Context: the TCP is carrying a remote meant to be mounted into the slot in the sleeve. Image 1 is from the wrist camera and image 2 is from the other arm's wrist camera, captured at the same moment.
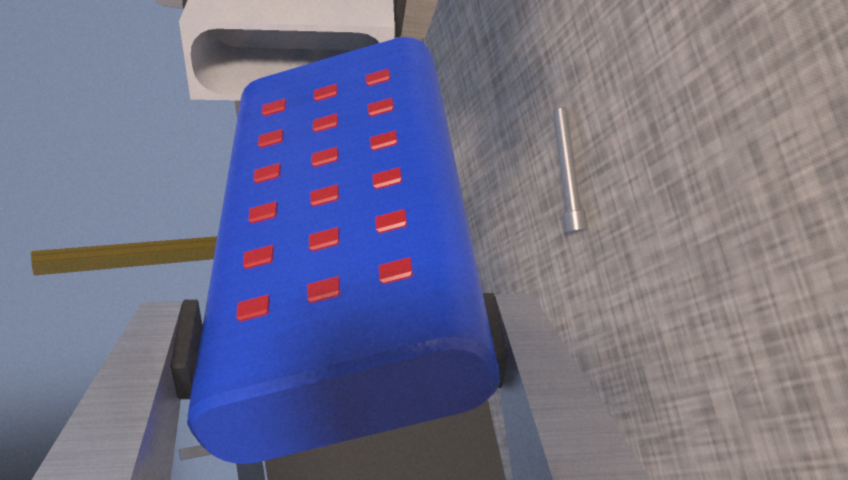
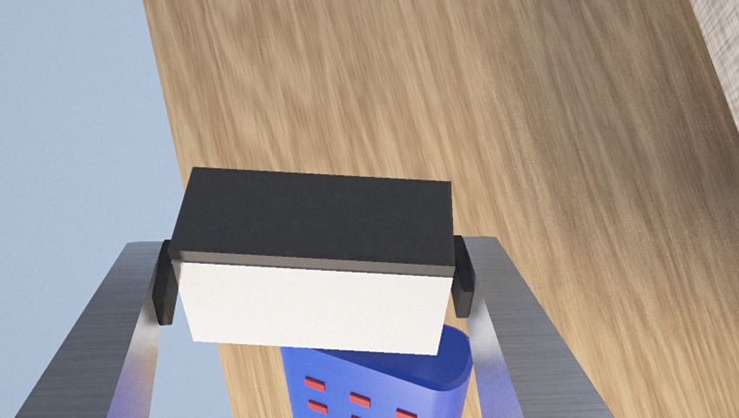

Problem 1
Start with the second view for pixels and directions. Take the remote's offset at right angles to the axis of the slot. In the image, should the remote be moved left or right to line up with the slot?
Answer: Left
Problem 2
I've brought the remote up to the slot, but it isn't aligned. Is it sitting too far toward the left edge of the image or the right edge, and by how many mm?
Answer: The right edge, 12 mm
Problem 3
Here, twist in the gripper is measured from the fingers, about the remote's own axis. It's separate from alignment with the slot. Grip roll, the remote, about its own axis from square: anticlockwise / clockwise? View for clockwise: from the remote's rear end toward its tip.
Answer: anticlockwise
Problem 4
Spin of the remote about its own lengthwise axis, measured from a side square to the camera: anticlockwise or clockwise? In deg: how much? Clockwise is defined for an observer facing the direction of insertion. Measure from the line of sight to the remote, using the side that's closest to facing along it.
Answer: anticlockwise, 20°
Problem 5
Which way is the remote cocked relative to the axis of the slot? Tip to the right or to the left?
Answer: left
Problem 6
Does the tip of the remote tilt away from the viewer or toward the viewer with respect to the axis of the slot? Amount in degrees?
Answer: 0°
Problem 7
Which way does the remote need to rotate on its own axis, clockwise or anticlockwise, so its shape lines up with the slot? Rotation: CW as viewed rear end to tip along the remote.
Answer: clockwise
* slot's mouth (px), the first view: [290, 64]
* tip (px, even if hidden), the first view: [338, 87]
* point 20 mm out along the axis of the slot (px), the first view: [283, 106]
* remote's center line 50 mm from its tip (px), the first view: [340, 221]
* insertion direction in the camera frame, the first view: [-0.05, -0.64, 0.77]
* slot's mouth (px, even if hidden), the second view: [319, 306]
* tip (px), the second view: [373, 331]
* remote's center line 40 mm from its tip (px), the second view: [372, 411]
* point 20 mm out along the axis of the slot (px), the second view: [320, 354]
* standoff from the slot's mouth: 10 mm
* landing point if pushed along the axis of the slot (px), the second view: [375, 307]
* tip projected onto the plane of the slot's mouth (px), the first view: [339, 67]
